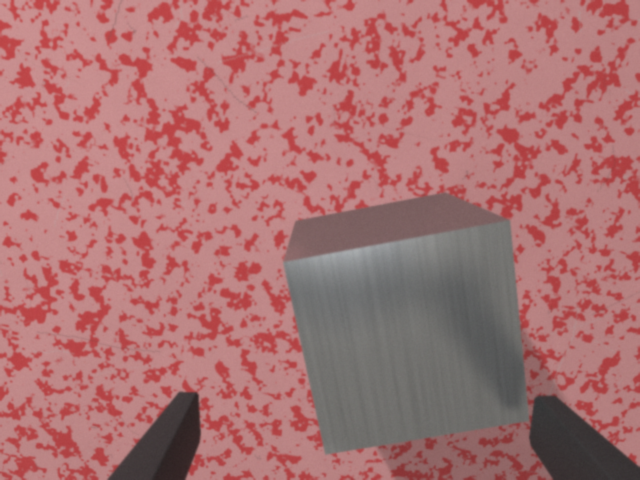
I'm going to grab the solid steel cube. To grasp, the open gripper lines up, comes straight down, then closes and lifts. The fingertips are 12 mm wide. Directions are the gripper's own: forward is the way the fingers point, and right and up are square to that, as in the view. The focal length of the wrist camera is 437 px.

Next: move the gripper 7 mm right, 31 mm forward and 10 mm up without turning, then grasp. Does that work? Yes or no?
Yes

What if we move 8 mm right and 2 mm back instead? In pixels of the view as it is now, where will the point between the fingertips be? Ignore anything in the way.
[407, 422]

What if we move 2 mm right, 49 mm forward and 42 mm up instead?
[361, 187]

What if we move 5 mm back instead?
[368, 432]

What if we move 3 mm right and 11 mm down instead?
[380, 463]

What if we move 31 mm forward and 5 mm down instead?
[353, 361]
